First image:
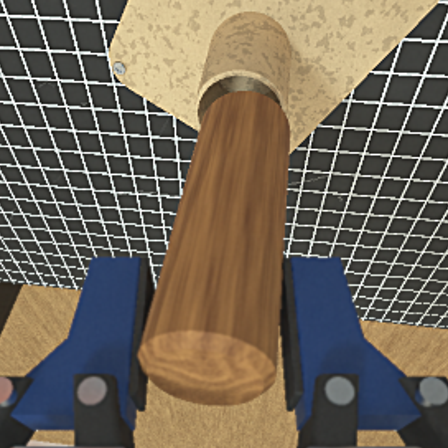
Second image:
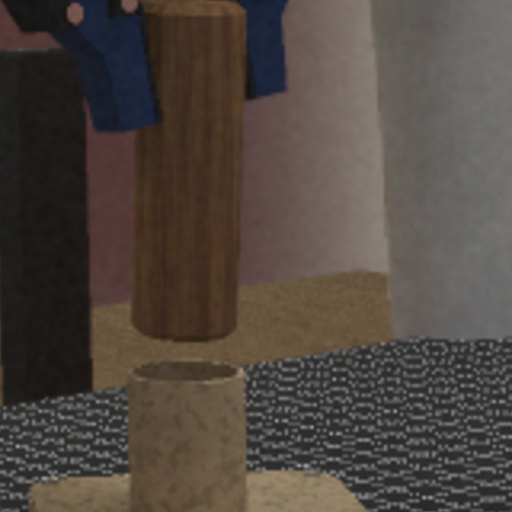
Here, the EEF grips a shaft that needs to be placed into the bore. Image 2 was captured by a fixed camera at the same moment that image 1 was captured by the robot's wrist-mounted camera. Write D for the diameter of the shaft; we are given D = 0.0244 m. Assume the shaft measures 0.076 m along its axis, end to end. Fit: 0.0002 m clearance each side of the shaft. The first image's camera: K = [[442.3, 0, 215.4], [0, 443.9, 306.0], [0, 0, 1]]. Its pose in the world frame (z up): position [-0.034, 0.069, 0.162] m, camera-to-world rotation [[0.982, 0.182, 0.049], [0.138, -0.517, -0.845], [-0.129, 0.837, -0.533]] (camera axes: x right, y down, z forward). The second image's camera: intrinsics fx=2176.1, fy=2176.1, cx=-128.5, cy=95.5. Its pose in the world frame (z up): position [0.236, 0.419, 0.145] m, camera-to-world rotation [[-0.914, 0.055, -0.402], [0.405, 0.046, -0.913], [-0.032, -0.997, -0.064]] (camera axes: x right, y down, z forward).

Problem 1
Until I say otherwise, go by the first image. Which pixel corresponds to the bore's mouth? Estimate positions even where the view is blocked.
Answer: (239, 117)
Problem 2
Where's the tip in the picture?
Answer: (245, 131)
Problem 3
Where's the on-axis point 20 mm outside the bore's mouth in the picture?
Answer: (232, 162)
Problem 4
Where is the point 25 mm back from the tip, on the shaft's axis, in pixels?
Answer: (236, 189)
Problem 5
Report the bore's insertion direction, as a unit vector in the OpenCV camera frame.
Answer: [0.13, -0.84, 0.53]
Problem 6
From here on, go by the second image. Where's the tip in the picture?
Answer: (183, 332)
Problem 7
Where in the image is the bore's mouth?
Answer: (185, 371)
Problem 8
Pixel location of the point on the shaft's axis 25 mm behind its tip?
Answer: (186, 225)
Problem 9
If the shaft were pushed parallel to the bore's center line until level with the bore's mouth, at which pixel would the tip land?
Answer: (184, 374)
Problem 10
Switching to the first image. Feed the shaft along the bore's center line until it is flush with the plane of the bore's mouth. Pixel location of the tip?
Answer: (248, 109)
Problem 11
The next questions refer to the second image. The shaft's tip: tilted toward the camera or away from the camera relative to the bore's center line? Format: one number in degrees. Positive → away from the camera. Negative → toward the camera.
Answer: 3
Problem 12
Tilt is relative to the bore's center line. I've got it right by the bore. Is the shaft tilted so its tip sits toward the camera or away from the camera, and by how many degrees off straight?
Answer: Tip away from the camera, 3°
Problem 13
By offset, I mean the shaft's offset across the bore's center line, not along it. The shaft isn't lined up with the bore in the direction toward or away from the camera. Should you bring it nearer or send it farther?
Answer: Farther
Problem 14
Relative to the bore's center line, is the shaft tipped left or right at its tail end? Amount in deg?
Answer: 3° right
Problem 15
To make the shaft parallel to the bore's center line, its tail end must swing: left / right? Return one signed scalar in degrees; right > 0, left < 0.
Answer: -3
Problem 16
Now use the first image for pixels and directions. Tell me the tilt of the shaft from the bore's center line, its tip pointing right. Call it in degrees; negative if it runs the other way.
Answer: 1
